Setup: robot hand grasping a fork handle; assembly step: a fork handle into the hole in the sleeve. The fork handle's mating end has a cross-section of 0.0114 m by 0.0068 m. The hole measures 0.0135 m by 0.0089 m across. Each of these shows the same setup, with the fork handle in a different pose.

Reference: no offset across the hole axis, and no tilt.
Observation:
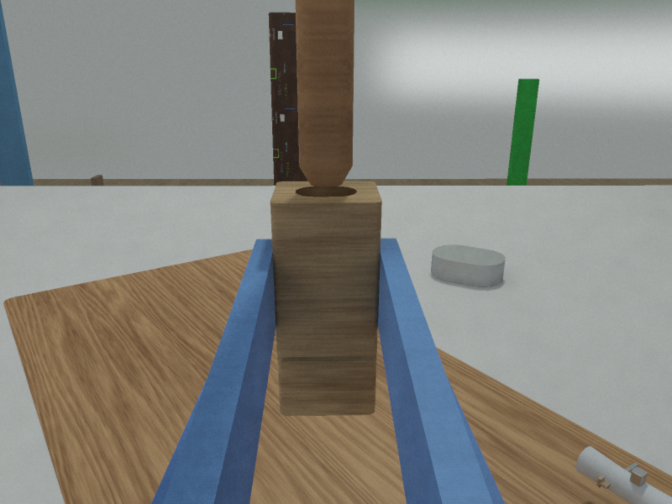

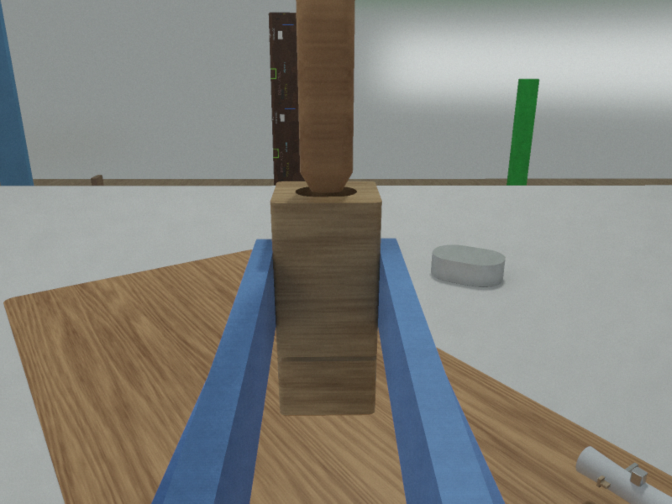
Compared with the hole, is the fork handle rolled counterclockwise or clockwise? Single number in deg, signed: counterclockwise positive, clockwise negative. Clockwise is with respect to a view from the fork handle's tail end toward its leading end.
0
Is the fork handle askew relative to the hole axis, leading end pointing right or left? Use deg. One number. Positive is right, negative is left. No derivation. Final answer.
0
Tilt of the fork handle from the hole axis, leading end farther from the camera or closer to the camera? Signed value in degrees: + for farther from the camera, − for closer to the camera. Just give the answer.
0
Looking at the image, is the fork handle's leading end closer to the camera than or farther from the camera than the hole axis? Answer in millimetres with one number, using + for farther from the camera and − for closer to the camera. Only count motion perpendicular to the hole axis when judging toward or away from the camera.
0.4
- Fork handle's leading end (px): (326,190)

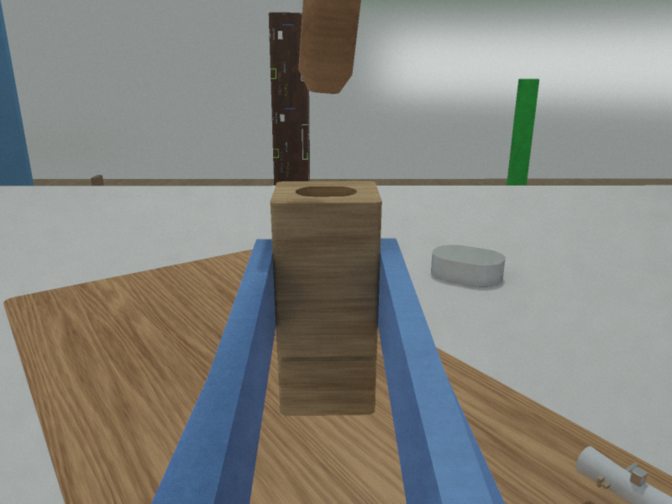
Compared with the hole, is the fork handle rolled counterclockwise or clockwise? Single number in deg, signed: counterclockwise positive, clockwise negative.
5
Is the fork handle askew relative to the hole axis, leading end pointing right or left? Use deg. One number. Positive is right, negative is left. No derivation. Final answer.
-6
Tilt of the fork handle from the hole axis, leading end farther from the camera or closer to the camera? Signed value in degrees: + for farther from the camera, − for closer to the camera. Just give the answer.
11
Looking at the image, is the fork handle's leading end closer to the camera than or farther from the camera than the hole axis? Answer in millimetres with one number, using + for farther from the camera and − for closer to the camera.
5.6
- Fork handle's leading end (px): (323,90)

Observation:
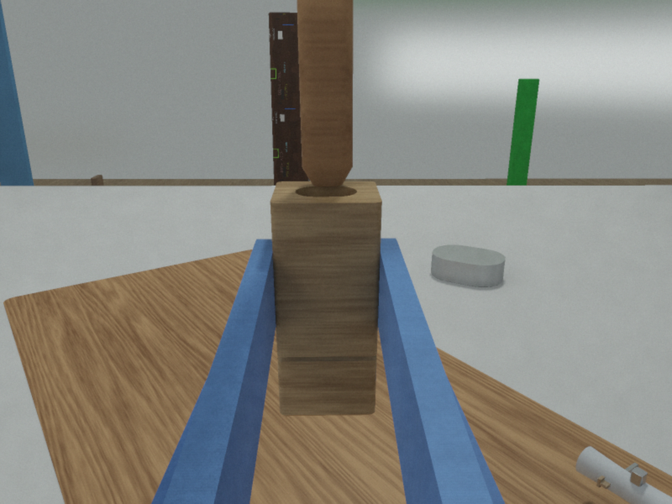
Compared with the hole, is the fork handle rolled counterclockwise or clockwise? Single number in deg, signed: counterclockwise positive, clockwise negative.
-4
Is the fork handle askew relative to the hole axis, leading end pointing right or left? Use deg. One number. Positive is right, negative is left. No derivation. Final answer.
1
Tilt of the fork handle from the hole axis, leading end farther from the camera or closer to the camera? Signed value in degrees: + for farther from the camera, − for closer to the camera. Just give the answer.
0
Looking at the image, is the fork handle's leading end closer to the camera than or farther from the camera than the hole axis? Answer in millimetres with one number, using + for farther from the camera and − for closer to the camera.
5.7
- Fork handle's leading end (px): (327,184)

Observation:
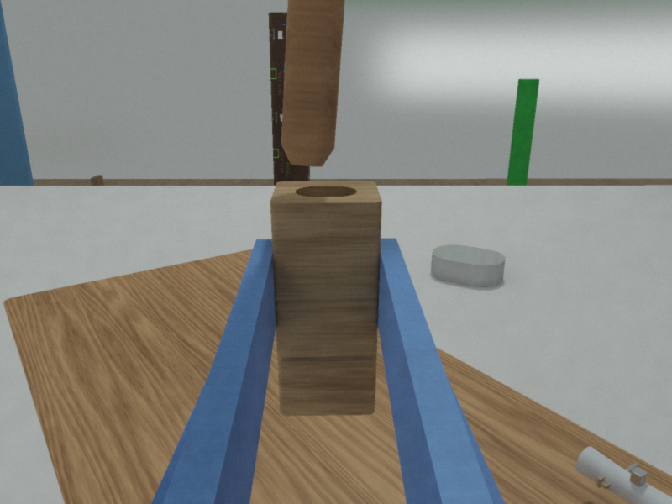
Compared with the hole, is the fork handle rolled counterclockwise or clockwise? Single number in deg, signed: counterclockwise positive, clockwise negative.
-12
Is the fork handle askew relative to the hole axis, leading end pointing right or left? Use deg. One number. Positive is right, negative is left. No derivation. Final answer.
-4
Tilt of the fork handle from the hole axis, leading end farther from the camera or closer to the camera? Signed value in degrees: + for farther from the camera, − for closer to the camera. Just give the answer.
-7
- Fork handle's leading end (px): (306,165)

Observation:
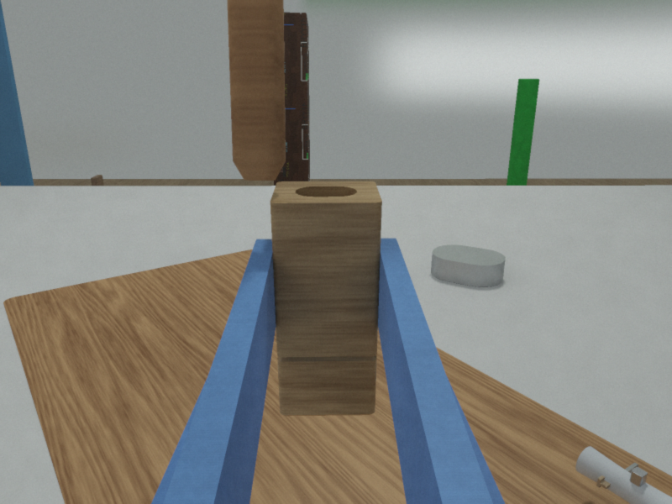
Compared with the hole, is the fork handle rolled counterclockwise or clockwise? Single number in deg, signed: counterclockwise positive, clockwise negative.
-8
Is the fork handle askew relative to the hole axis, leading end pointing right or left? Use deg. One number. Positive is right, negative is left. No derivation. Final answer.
-1
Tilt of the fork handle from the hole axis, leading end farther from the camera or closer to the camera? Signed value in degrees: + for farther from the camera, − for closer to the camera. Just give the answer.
-8
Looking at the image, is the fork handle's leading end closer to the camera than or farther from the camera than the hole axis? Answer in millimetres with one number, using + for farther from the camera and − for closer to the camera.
1.4
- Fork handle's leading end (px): (259,179)

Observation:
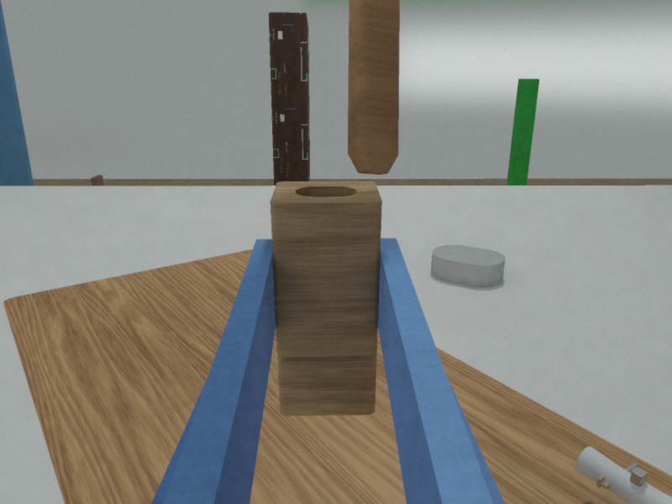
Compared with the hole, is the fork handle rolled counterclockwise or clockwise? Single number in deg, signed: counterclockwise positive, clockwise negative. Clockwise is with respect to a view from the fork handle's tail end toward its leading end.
21
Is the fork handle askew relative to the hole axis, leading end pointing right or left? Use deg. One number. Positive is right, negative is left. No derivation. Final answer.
0
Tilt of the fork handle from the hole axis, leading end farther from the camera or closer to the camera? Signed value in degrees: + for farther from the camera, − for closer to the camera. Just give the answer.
-21
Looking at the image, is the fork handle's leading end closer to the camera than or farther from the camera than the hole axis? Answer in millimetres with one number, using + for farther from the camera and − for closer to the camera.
0.5
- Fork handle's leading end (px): (372,172)

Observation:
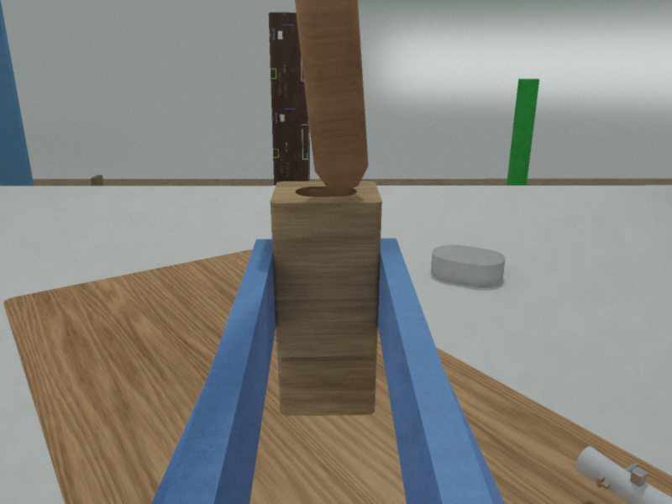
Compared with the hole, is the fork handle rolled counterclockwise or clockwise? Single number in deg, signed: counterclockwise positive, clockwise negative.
-1
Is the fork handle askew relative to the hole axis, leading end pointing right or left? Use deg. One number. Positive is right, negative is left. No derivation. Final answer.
5
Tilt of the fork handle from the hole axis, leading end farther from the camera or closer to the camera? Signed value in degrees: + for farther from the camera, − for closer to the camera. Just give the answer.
7
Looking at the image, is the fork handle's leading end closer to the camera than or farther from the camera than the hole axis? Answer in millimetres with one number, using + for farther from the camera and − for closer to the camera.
-1.9
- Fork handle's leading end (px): (342,185)
